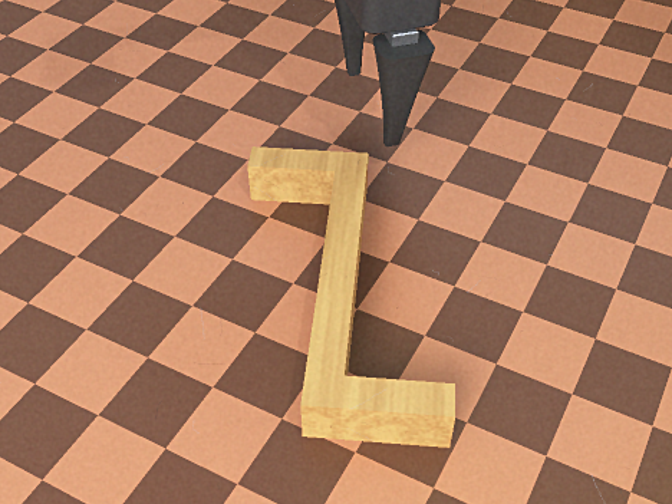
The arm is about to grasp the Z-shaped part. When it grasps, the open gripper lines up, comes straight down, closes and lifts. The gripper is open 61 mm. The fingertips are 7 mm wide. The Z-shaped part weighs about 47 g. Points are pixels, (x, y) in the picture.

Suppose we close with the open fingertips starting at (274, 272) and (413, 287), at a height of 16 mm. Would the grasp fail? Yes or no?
No
